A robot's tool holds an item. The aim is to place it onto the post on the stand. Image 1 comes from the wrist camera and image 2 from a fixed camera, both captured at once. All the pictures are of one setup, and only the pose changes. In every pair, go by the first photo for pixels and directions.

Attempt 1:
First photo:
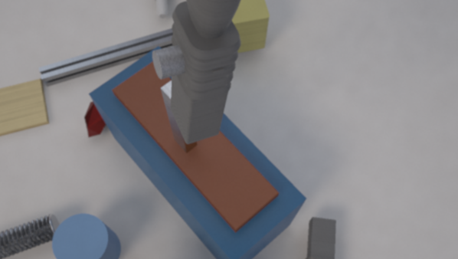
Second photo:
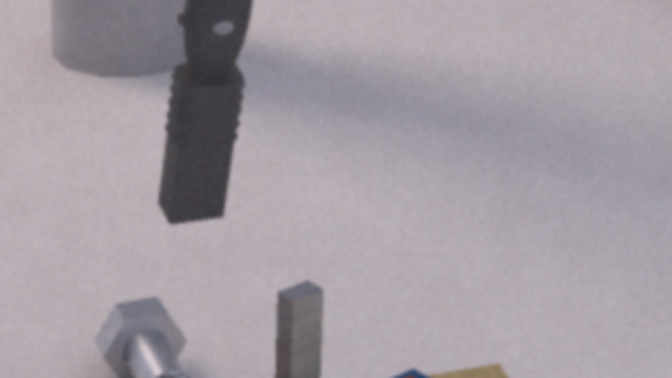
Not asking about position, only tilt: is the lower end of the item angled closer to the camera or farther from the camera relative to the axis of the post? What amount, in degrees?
4.8° closer
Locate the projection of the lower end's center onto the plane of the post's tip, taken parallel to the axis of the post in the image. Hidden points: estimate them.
(199, 156)

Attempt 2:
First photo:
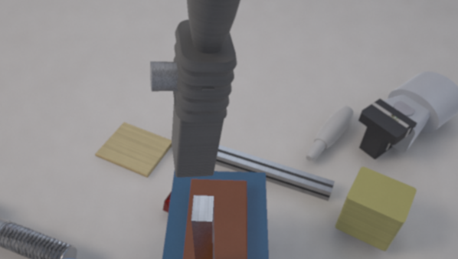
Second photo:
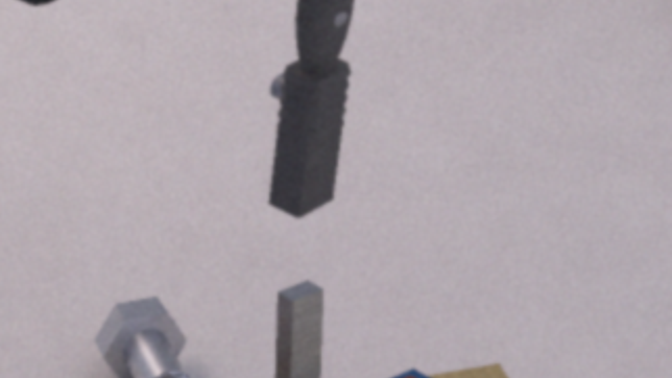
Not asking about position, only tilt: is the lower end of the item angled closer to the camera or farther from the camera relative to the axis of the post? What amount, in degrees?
0.9° farther
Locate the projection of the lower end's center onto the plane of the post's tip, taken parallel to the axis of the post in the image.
(195, 205)

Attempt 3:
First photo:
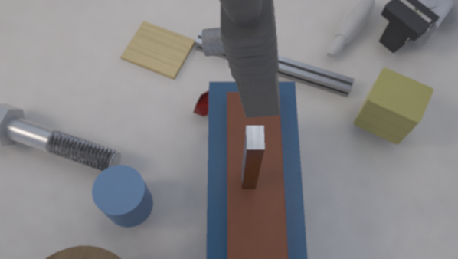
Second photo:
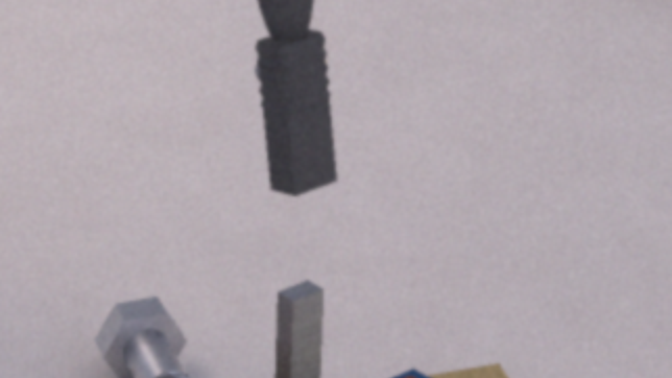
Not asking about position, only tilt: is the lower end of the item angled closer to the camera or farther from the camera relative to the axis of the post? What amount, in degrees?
2.5° farther
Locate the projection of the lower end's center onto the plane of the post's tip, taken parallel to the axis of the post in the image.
(255, 137)

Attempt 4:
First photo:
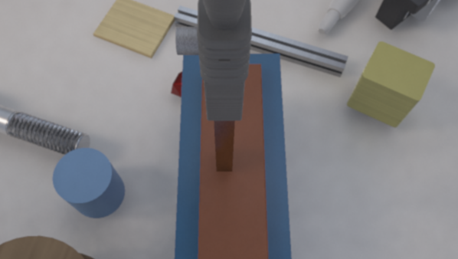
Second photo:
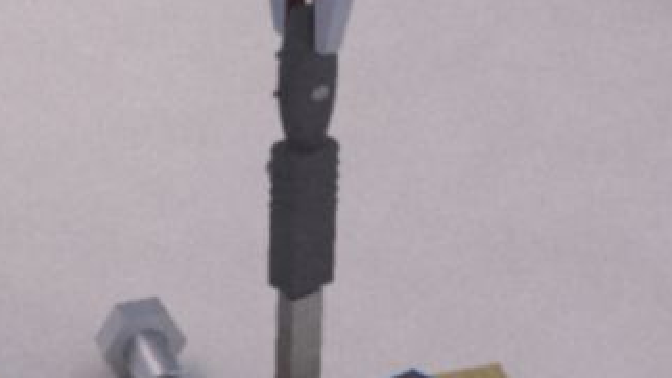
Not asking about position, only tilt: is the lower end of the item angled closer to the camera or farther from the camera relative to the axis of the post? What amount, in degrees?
0.0°
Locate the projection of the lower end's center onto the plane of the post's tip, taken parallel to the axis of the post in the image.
(224, 104)
